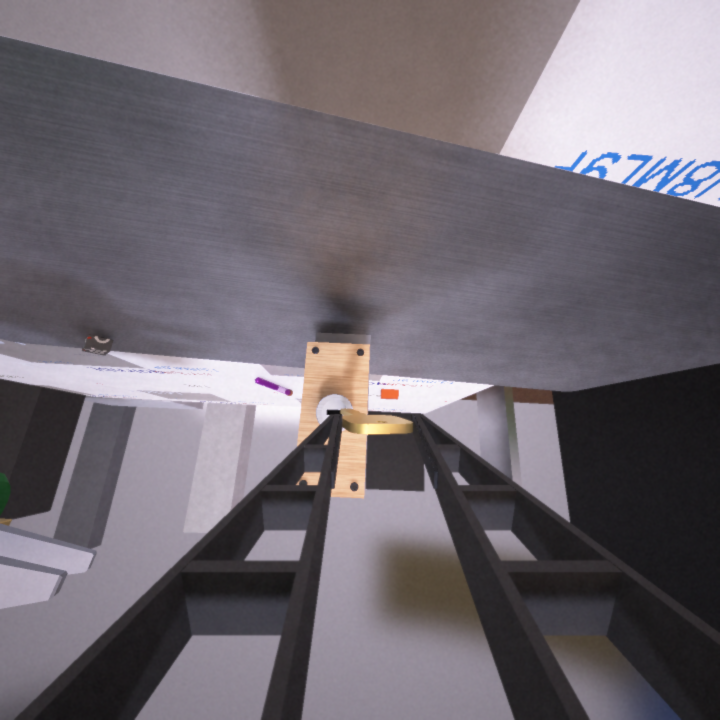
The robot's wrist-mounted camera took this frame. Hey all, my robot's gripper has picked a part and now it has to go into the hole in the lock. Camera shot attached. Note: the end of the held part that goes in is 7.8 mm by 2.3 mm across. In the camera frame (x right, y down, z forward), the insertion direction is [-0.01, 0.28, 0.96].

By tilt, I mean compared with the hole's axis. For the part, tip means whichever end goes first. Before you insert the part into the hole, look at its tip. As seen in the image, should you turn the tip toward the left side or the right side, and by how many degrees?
The right side, 16 degrees

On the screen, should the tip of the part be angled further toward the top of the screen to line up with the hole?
No

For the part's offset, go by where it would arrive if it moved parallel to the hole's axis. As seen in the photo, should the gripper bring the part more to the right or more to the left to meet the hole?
It should bring it more to the left.

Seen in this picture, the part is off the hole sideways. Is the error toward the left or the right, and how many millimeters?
Toward the right, 6.4 mm

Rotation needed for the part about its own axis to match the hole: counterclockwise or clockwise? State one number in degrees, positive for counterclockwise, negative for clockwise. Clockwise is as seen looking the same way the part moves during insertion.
-3

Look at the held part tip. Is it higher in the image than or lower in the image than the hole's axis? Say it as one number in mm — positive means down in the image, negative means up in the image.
-0.8
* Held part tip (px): (346,410)
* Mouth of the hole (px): (334,412)
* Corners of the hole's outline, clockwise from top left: (326,409), (342,409), (342,415), (326,414)
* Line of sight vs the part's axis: 15°
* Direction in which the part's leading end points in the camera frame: [-0.29, 0.05, 0.96]

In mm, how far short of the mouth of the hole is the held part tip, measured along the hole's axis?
Can't tell exactly from nearly end-on: roughly 0 to 6 mm. A look from the side would help.
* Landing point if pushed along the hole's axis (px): (346,411)
